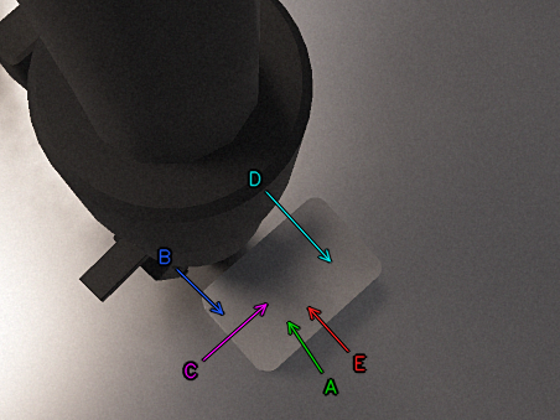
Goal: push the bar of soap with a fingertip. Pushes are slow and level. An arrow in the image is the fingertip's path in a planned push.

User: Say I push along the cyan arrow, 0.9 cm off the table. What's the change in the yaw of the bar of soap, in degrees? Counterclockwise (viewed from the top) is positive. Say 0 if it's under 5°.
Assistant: -41
